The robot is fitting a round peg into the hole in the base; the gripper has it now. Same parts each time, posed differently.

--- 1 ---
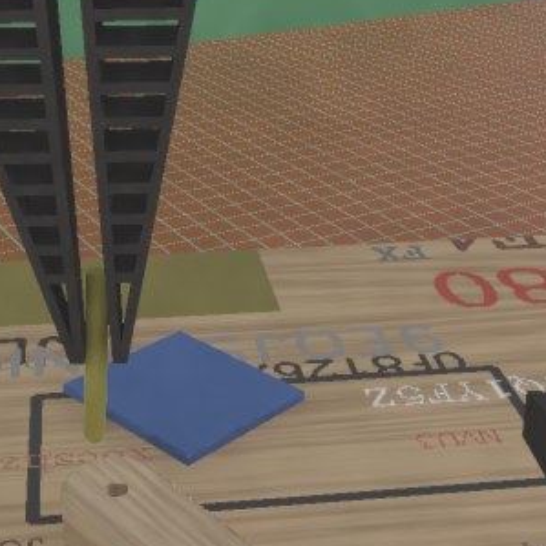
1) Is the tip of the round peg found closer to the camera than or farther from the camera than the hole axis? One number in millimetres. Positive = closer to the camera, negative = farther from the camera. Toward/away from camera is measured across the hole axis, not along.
-1
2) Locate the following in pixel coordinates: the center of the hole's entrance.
(116, 489)
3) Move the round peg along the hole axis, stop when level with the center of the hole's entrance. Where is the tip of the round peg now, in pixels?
(97, 487)

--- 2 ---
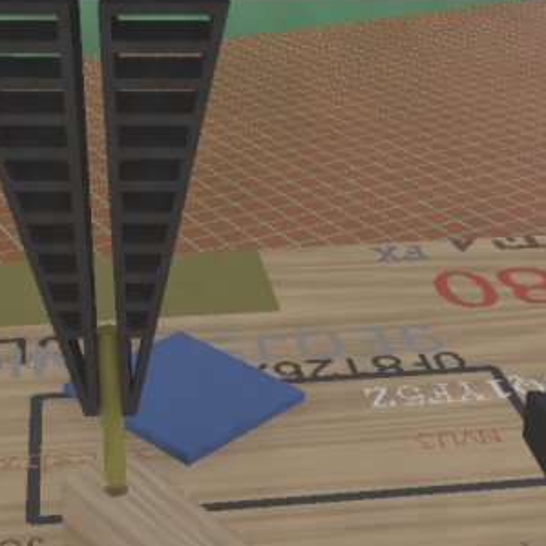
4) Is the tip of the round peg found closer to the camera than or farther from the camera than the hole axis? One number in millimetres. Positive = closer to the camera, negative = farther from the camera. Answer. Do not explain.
0
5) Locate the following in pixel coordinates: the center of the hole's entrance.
(116, 489)
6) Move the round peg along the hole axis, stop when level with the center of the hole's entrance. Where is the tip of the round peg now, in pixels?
(116, 489)

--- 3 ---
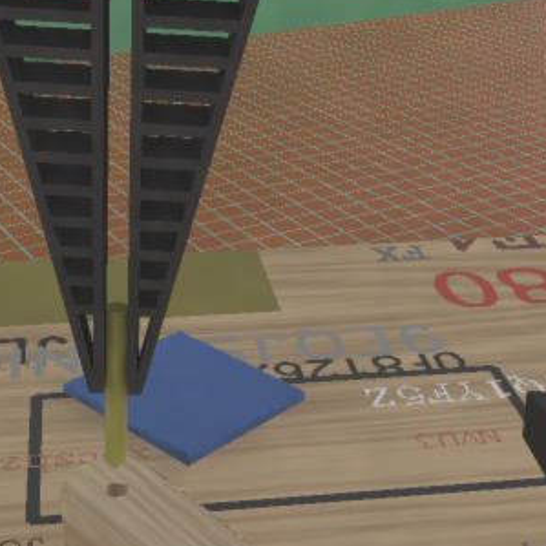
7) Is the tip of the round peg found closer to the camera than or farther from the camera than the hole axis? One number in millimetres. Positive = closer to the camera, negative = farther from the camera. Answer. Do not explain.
-2
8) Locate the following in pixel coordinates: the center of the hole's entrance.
(116, 489)
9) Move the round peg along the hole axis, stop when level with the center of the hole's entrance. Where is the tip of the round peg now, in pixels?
(116, 484)

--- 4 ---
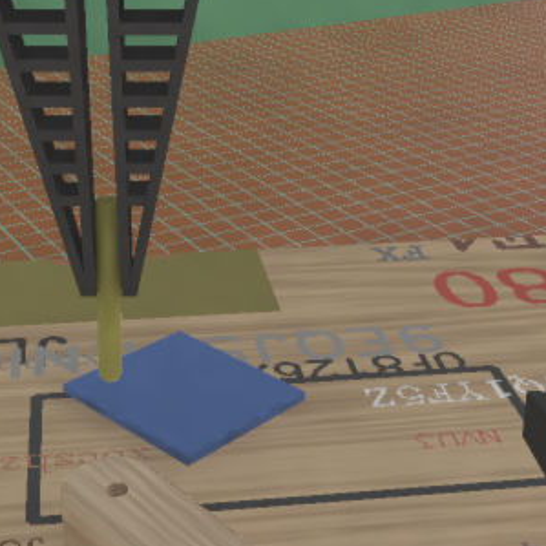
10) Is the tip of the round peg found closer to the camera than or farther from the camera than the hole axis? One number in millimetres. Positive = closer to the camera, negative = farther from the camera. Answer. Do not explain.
0
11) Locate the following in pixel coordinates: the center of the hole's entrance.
(116, 489)
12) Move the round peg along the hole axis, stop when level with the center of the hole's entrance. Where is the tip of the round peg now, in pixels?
(116, 489)

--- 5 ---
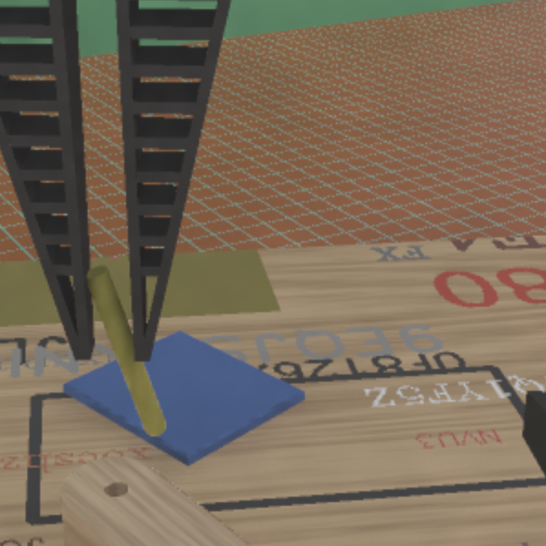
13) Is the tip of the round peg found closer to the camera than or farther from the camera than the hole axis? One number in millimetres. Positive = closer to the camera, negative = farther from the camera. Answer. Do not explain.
5
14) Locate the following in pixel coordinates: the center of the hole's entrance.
(116, 489)
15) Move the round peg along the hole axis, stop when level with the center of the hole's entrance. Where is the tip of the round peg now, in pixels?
(160, 501)

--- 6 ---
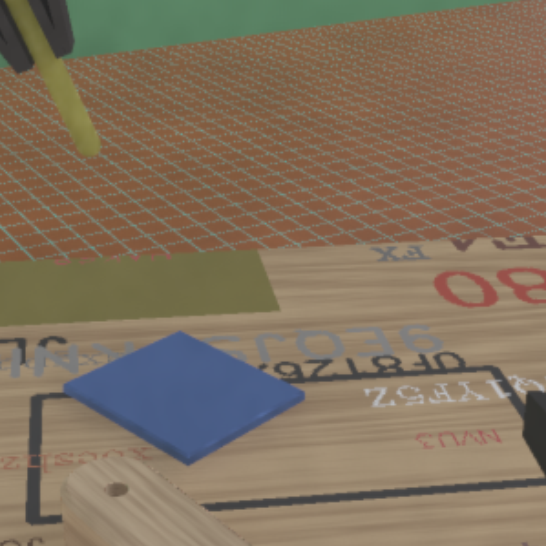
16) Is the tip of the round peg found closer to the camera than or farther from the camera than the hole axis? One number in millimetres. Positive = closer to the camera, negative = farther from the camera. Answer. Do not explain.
-8
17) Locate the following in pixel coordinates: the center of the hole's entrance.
(116, 489)
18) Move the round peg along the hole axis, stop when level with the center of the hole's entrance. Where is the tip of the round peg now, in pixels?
(112, 465)

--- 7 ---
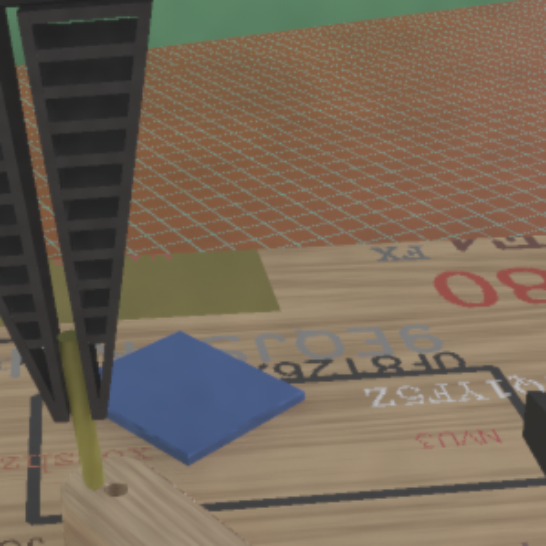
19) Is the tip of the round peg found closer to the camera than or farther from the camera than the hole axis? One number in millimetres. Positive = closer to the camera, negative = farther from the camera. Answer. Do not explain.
0
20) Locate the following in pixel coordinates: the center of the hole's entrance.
(116, 489)
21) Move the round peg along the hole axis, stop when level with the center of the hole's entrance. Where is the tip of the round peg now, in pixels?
(96, 491)

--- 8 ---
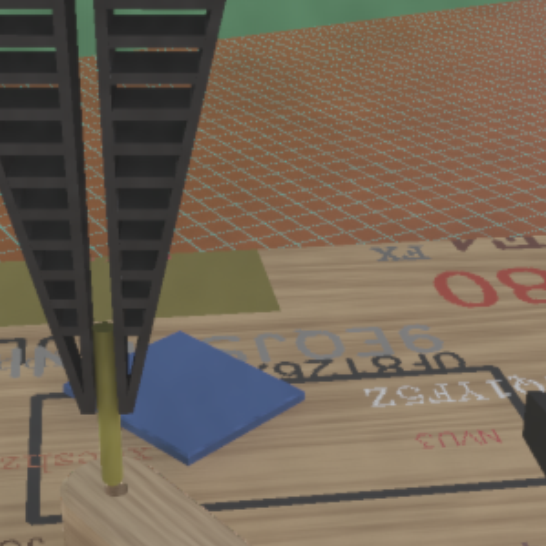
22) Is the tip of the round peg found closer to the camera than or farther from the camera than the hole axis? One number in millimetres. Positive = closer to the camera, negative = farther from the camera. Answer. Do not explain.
1
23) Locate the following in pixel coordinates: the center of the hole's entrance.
(116, 489)
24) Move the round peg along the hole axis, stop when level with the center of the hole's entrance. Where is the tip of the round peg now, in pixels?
(113, 492)
